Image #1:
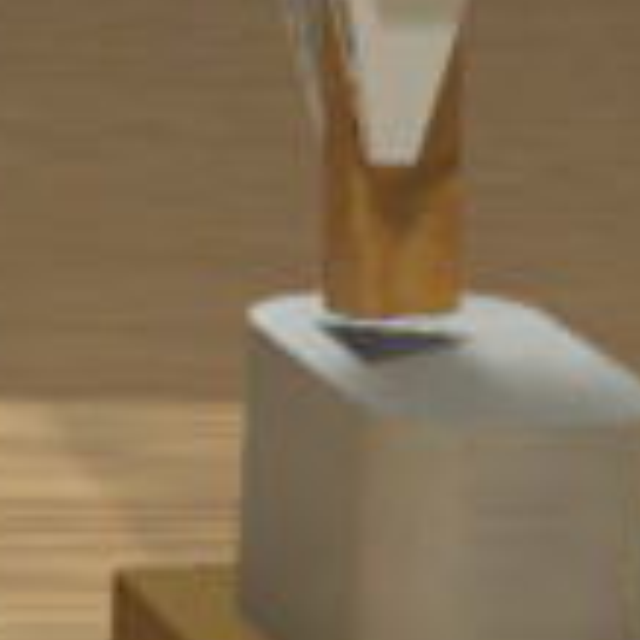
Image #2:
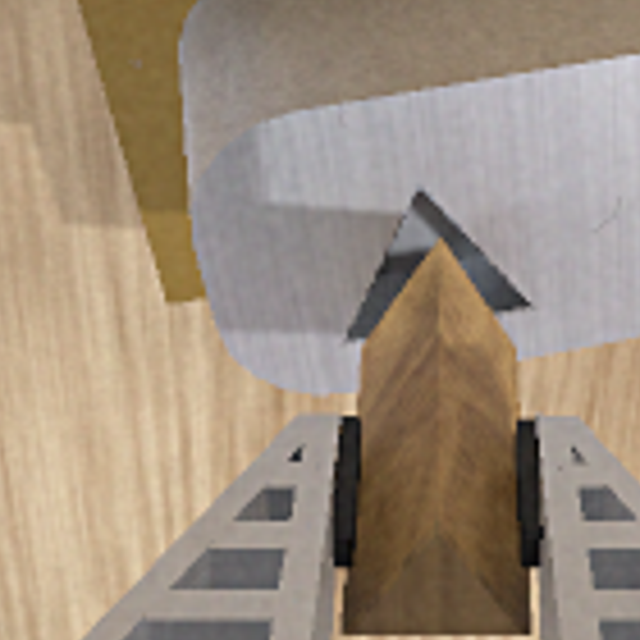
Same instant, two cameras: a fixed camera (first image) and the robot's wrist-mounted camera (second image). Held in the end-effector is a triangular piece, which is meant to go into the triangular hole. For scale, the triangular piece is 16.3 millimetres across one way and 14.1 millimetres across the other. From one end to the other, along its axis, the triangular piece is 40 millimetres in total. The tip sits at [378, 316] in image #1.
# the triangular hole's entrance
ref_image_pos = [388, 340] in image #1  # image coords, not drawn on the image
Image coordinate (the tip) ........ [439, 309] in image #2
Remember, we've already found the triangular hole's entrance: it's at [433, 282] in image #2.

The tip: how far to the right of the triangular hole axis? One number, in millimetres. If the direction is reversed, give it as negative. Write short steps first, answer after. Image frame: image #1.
Tip at [378, 316], triangular hole at [388, 340]
Gap along the axis ≈ 2.9 mm
Pushed straight in, it lands at [376, 341]
Its miss has a component of 11.9 px to the left
Scale that way ≈ 8.89 px/mm
Offset = 11.9 / 8.89 = 1.3 mm
Answer: -1.3

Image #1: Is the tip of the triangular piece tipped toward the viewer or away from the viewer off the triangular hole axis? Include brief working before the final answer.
If it were straight, the triangular piece would be seen about 77° from end-on
It's seen about 86° from end-on
Its tail end leans 86 - 77 = 9° away from the viewer, so its tip points toward the viewer
Answer: toward

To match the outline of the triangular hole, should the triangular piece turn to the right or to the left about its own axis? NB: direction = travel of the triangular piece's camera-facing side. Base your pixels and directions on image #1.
right

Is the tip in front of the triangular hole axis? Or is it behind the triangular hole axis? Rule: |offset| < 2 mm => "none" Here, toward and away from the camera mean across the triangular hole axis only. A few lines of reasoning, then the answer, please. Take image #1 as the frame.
Image #1: tip at [378, 316], triangular hole at [388, 340]
Image #2: tip at [439, 309], triangular hole at [433, 282]
Let g be the gap along the axis, d the offset away from image #1's camera, and s the offset to the right in image #1
s ≈ -1.3 mm
In image #1 it looks 2.7 mm out along the axis: 0.97 g + 0.23 d = 2.7
In image #2 it looks -0.1 mm across the axis (right is positive): -0.9 d + 0.44 s = -0.1
Solving: g = 2.9 mm, d = -0.5 mm
Answer: none
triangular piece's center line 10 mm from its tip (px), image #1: [378, 226]
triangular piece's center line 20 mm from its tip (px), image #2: [438, 441]
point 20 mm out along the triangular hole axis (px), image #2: [468, 406]
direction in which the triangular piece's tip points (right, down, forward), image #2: [-0.05, -0.65, 0.76]
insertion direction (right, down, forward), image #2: [-0.22, -0.63, 0.74]
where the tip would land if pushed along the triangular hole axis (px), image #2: [435, 293]

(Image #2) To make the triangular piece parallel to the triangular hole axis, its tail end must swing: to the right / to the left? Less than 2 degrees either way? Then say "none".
right

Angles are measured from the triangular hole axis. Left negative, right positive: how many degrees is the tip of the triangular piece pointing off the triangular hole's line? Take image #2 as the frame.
10°
